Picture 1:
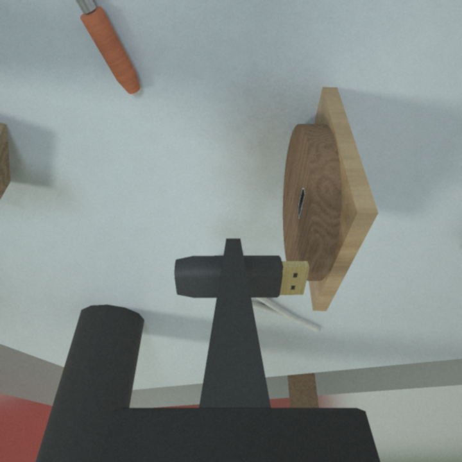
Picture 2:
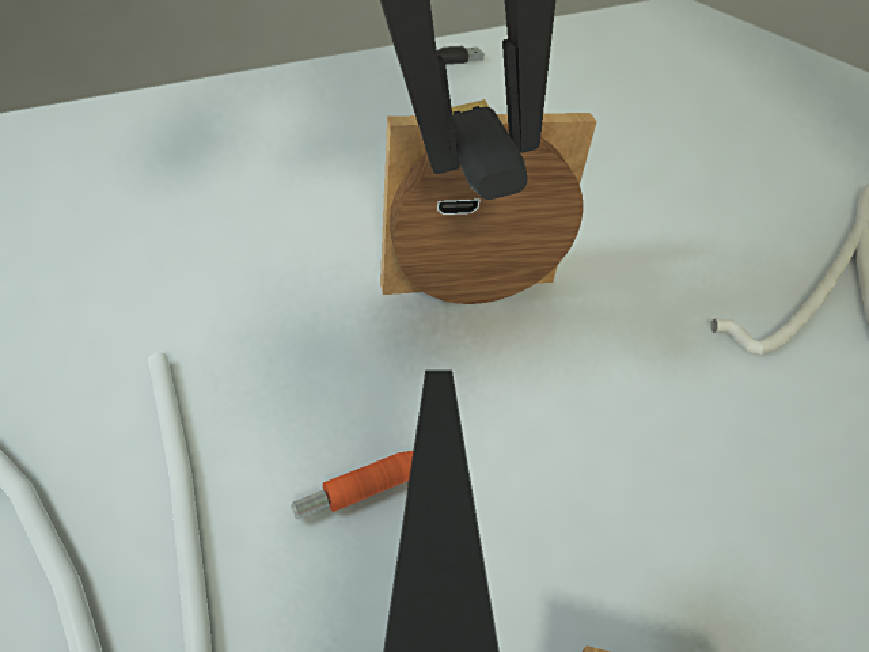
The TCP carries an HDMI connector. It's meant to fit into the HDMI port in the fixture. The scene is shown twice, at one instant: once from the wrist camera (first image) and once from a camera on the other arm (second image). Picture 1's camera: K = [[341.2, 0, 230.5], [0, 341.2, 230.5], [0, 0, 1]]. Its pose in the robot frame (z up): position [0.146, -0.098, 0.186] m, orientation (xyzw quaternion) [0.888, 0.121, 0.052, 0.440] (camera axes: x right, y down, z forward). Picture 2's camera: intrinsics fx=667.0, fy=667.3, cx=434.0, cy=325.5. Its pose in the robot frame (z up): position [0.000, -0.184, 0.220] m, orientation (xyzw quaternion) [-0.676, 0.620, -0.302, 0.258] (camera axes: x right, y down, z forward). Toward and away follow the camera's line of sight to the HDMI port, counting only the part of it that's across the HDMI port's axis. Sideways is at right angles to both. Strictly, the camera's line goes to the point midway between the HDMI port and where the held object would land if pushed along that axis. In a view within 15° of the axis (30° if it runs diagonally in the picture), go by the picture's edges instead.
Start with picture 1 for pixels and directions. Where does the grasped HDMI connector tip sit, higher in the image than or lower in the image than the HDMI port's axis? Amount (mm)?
28.3 mm lower

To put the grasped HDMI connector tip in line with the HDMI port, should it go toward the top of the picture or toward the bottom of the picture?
Up

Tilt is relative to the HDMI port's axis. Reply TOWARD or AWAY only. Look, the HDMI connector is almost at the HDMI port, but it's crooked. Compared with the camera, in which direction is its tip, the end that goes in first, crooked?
AWAY

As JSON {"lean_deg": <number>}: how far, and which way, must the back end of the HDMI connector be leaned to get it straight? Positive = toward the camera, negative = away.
{"lean_deg": -1.5}

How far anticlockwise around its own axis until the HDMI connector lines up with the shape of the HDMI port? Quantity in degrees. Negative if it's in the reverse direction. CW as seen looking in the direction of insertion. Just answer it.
-13.5

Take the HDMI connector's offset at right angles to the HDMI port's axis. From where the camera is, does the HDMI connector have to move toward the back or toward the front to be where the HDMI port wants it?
back

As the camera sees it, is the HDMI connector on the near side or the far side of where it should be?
the near side

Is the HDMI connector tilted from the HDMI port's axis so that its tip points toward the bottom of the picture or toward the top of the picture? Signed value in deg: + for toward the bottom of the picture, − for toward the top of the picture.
-0.7

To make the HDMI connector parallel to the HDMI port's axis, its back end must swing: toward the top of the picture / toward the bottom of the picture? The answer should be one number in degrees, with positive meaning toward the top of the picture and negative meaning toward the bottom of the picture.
0.7

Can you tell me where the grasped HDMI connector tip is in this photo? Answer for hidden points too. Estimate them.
[305, 276]

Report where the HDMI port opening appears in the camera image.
[301, 202]

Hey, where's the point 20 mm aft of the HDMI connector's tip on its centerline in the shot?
[247, 276]

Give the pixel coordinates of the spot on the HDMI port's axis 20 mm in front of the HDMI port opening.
[253, 201]

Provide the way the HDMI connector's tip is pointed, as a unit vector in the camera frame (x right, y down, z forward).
[1.00, 0.00, 0.02]

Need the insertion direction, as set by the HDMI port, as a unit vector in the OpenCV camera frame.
[1.00, 0.01, -0.01]

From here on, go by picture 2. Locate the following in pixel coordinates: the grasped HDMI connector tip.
[463, 110]

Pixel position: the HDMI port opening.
[458, 207]

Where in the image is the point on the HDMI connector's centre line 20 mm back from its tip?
[479, 140]

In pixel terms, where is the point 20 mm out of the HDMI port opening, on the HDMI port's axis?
[472, 240]

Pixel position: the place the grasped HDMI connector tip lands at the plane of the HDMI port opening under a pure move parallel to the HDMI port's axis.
[461, 105]

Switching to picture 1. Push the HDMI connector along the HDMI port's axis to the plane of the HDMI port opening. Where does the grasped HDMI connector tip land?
[315, 276]
